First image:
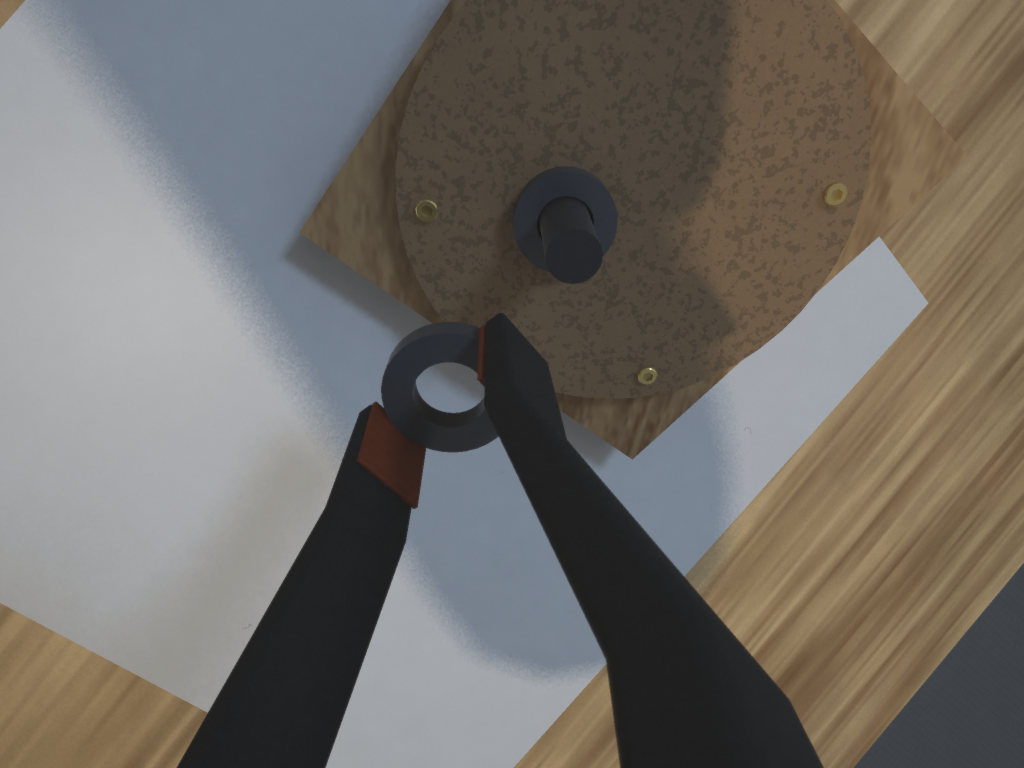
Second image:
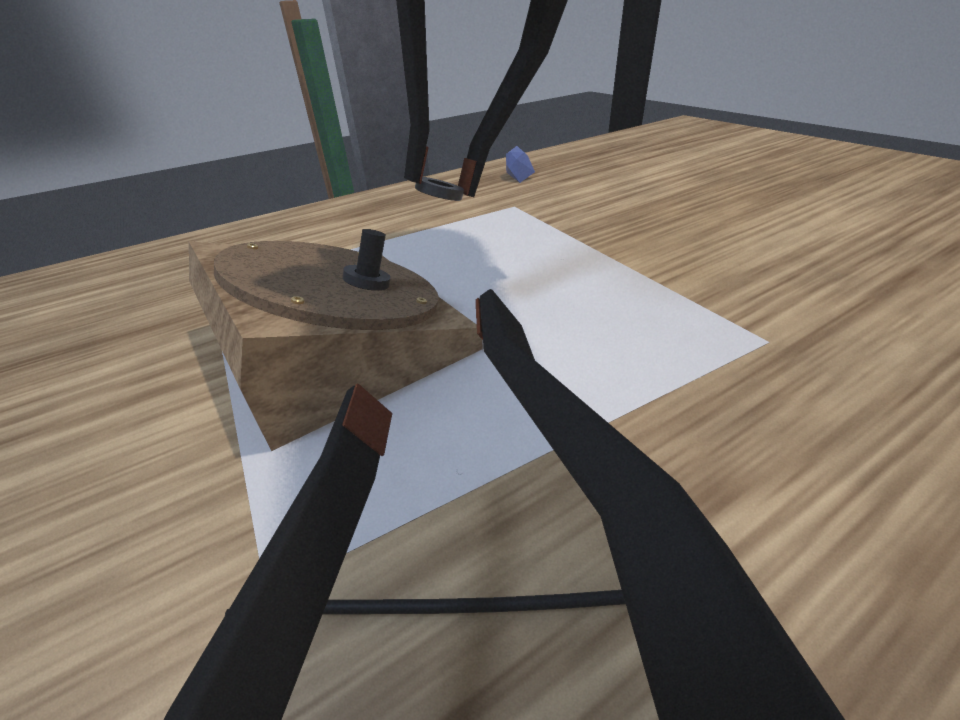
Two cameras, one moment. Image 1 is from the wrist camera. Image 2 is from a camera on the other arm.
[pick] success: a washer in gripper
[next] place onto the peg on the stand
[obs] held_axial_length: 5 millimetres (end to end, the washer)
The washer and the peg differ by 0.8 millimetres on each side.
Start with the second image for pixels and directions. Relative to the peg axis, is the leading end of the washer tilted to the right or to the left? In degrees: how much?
right, 1°
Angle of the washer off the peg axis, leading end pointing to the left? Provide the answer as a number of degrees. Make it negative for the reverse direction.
-1
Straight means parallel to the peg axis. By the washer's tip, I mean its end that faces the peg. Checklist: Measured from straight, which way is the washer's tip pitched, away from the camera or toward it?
The tip is pitched 2° away from the camera.
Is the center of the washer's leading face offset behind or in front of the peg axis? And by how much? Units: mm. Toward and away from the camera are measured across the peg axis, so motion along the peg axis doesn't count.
behind, 5.7 mm
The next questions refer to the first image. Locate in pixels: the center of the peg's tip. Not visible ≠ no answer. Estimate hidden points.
(574, 257)
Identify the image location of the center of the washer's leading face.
(452, 381)
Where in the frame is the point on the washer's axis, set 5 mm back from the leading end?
(450, 394)
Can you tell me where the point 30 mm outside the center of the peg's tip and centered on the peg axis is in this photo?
(589, 315)
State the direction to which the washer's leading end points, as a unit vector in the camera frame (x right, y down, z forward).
[-0.02, -0.49, 0.87]
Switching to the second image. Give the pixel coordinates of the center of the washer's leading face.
(438, 193)
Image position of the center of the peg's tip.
(374, 232)
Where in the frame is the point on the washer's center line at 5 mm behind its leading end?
(440, 184)
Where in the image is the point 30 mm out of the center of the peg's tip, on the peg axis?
(383, 173)
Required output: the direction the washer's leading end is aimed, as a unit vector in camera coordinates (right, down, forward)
[-0.24, 0.86, 0.45]
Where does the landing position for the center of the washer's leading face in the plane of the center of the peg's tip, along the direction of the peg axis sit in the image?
(427, 242)
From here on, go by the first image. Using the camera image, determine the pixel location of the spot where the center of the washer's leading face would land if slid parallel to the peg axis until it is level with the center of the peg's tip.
(459, 322)
